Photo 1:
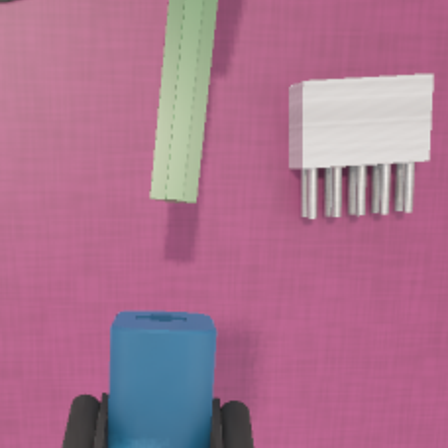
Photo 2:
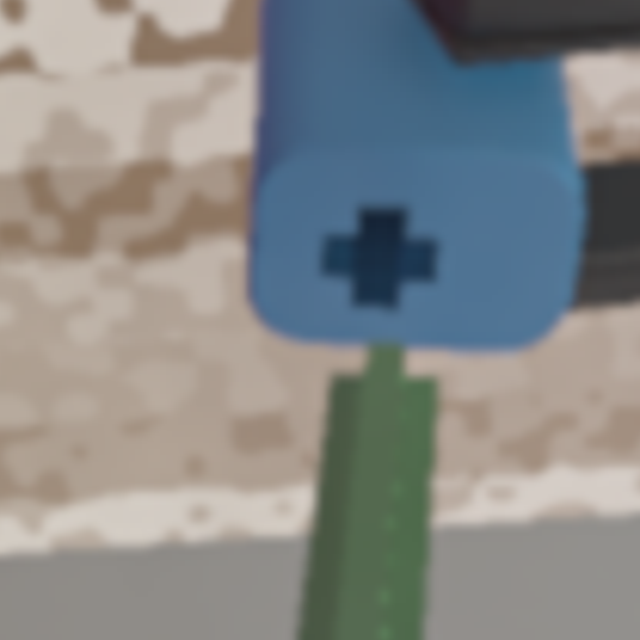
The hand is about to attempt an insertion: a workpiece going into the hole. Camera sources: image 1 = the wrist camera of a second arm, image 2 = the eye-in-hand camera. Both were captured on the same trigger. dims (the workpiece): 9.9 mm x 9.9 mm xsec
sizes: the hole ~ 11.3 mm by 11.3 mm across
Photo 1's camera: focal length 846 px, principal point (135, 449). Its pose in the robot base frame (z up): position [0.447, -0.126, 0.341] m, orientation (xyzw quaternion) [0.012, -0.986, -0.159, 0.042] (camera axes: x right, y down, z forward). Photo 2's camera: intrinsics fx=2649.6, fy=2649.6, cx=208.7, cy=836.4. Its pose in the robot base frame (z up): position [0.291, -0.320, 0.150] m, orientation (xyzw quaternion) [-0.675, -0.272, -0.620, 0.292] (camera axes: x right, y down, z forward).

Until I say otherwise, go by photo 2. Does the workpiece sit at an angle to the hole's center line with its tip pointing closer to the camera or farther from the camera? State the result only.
Farther

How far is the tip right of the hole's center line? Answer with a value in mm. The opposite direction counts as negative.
0.3

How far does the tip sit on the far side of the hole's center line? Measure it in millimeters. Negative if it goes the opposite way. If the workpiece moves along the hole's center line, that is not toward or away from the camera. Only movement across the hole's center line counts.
-1.4

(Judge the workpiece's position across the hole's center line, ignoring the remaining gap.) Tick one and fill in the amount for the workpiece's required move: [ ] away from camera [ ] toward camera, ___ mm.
Away from camera, 1.4 mm
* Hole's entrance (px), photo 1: (161, 317)
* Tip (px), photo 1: (172, 201)
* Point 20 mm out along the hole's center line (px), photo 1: (165, 225)
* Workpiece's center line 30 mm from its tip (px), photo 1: (187, 50)
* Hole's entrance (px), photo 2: (379, 258)
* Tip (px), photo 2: (384, 391)
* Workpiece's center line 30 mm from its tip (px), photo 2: (366, 580)
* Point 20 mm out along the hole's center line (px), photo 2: (381, 373)
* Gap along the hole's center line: 25.0 mm
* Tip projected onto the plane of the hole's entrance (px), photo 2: (381, 245)
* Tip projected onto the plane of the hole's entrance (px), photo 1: (167, 318)

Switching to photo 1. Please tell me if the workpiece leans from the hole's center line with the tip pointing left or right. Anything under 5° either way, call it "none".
none

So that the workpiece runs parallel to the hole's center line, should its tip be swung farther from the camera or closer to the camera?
Farther
